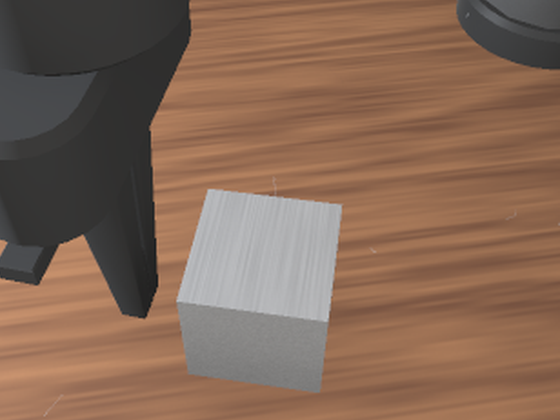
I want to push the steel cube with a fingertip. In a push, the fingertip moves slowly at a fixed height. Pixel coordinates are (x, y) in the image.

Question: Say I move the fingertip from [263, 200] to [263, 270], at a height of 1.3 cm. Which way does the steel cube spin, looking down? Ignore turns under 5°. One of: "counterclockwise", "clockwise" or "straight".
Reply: straight
